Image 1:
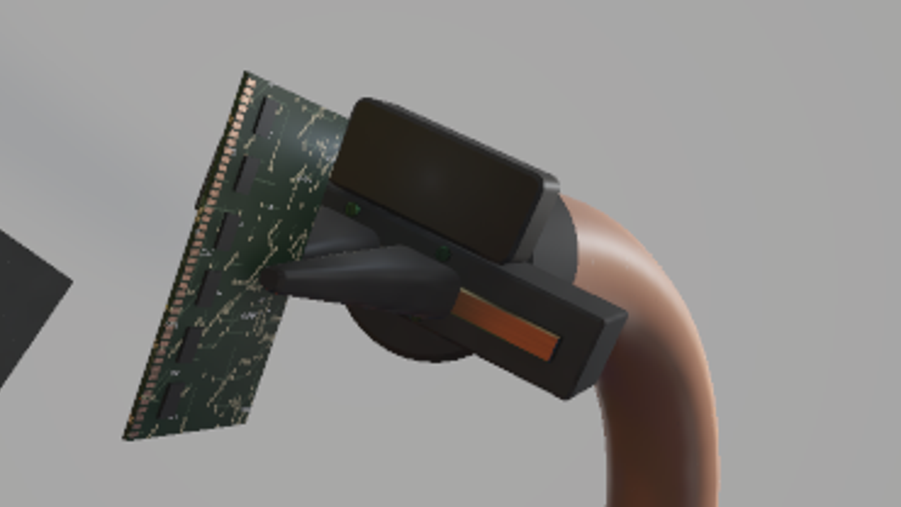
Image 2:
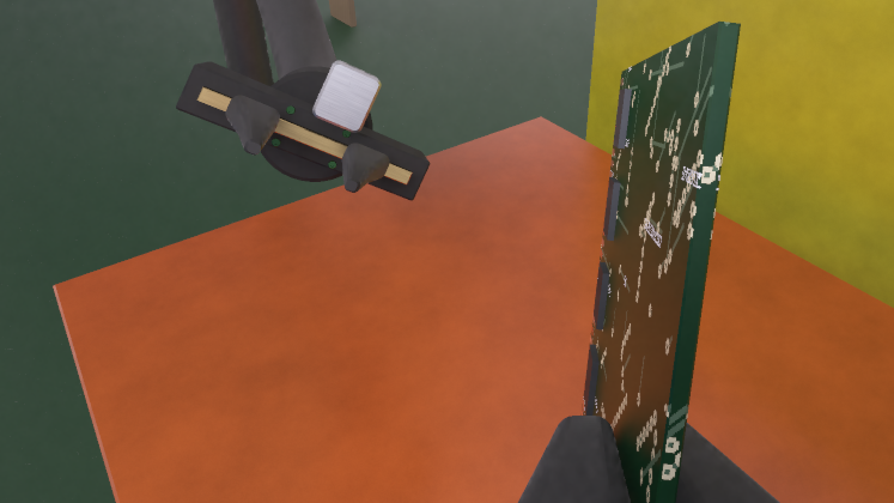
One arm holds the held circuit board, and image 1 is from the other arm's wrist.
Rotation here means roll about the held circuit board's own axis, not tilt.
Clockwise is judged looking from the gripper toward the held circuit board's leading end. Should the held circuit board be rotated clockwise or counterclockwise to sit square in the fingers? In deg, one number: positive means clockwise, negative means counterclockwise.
-6
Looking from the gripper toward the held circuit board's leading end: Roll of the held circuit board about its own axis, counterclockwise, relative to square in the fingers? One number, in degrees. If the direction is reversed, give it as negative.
-6
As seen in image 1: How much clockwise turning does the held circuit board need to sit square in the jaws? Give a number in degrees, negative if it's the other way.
+6
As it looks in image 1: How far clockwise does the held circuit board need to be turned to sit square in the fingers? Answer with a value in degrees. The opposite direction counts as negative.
+6
